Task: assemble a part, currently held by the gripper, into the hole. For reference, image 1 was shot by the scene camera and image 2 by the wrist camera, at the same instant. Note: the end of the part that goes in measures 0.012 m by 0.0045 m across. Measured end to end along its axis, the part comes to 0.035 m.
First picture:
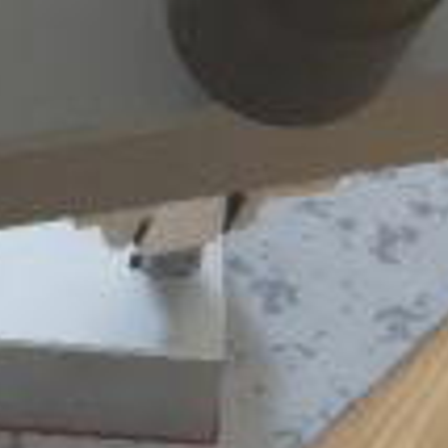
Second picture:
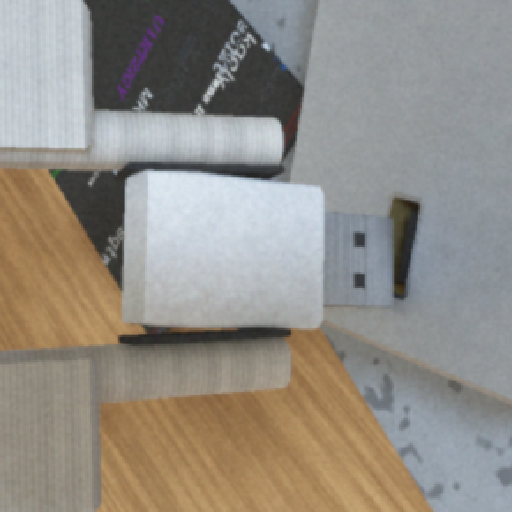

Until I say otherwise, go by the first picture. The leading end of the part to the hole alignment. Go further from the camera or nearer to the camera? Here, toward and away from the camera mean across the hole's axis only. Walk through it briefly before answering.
The first picture: leading end at (171, 266), hole at (157, 263)
The second picture: leading end at (384, 263), hole at (398, 245)
Let g be the gap along the axis, d the offset away from the first picture's camera, and s the offset to the right in the first picture
s ≈ 2.9 mm
In the first picture it looks -0.2 mm out along the axis: 0.67 g + 0.74 d = -0.2
In the second picture it looks 2.0 mm out along the axis: 0.67 g - 0.71 d + 0.23 s = 2.0
Solving: g = 0.9 mm, d = -1.1 mm
Answer: further
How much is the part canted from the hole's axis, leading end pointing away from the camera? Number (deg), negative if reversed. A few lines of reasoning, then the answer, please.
Leading end at (171, 266)
20 mm back along its center line: (179, 215)
If it were straight, that would be at (180, 202)
The difference has a component of 12.7 px nearer to the camera
At about 3.56 px/mm, that's 12.7 / 3.56 = 3.6 mm
Its tail end leans asin(3.6 / 20) = 10° that way, so its leading end points further from the camera
Answer: +10
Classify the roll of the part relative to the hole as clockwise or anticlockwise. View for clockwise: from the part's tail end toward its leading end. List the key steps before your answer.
Across its leading end, its midline runs from (144, 271) to (197, 260)
Matched to the hole, that would run from (143, 264) to (198, 268)
So it's rolled about 17° anticlockwise
Answer: anticlockwise
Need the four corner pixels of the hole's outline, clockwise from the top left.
(129, 252), (187, 256), (186, 274), (128, 270)
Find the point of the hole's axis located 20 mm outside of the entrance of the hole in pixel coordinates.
(167, 199)
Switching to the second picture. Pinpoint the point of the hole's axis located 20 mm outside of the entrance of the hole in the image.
(286, 243)
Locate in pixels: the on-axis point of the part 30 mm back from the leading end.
(178, 250)
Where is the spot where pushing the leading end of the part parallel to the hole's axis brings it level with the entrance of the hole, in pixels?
(388, 263)
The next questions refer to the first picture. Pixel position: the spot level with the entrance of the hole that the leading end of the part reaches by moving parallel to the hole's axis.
(170, 268)
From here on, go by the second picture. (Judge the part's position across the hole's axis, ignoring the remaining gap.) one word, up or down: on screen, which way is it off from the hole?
down
